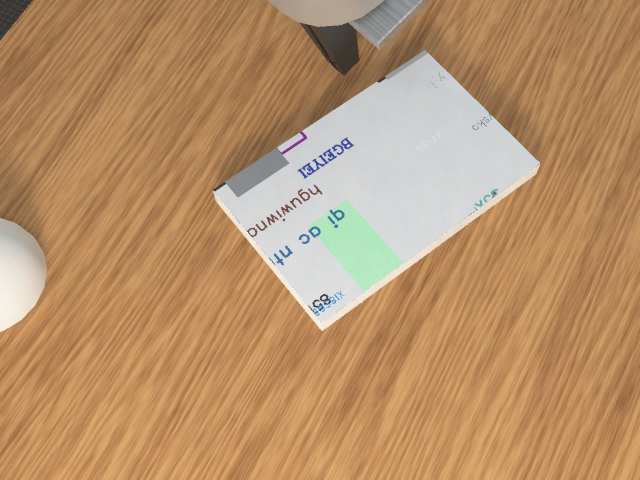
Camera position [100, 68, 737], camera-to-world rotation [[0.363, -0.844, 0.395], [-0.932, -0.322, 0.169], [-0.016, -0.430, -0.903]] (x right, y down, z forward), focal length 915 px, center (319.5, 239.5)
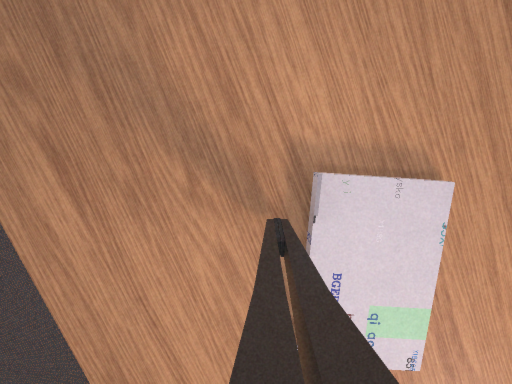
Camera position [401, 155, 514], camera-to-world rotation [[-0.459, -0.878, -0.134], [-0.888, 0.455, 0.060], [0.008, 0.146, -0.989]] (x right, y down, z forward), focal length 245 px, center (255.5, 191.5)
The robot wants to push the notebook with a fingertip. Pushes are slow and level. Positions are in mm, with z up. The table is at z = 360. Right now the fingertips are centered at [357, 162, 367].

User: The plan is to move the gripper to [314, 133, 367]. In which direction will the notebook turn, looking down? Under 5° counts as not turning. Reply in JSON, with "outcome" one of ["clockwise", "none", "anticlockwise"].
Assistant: {"outcome": "none"}

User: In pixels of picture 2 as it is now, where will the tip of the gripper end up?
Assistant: [347, 262]

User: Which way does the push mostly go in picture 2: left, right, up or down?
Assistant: right
